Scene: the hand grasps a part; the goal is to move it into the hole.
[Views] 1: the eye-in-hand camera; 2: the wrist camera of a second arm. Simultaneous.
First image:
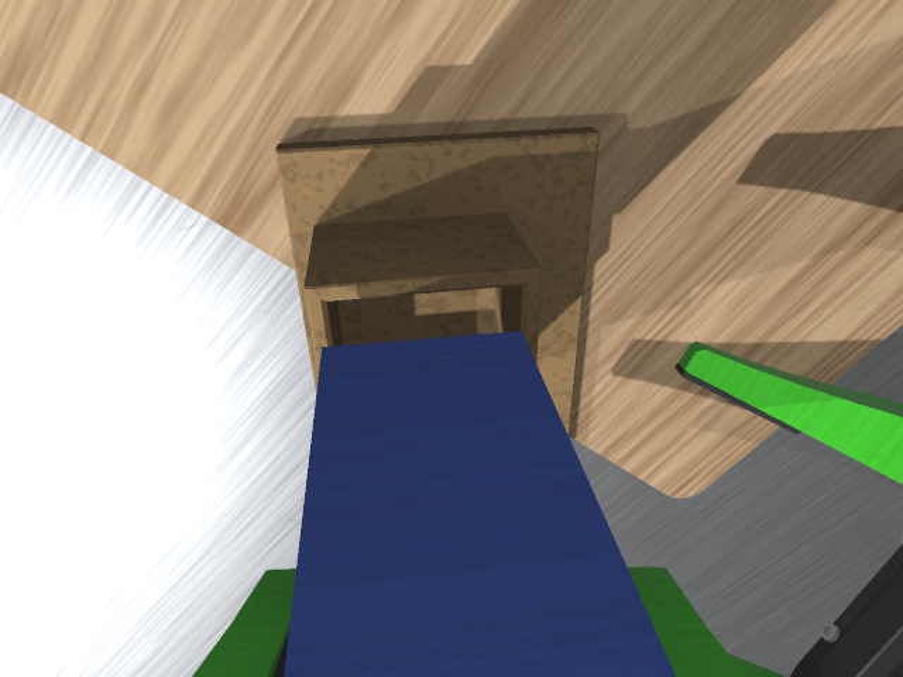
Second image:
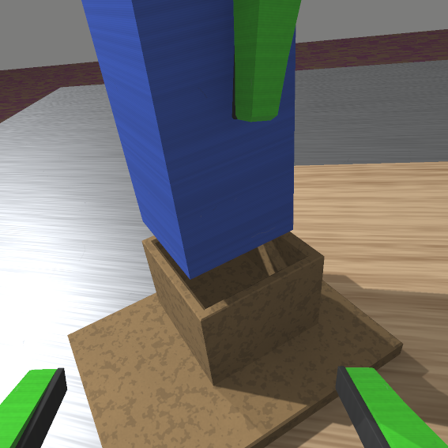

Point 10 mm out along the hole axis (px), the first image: (436,405)
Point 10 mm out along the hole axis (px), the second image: (223,224)
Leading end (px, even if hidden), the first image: (426,414)
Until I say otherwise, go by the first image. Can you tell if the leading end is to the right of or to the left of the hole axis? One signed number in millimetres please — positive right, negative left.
-2.1
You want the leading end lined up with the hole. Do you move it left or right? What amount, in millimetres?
2.1 mm right
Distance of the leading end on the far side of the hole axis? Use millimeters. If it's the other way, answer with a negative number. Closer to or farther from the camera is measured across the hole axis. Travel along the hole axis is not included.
2.7
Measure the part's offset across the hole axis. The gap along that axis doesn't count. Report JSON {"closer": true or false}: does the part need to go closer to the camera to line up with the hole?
{"closer": true}
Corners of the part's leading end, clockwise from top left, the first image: (329,348), (513,333), (508,469), (349,485)
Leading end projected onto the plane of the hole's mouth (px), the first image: (422,389)
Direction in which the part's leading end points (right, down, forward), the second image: [0.15, 0.80, 0.58]
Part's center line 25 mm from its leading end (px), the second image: (203,160)
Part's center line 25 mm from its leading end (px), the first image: (440,506)
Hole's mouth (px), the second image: (225,247)
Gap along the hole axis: 8.7 mm
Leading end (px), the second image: (213,228)
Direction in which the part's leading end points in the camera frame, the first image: [-0.12, -0.51, 0.85]
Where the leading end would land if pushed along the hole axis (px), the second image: (215,247)
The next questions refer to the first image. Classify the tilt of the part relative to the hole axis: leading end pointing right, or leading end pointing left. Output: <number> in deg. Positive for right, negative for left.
1
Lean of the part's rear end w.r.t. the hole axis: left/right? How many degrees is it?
1° left
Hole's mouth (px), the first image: (430,377)
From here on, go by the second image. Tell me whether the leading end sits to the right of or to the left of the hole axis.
Left
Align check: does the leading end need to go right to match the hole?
Yes
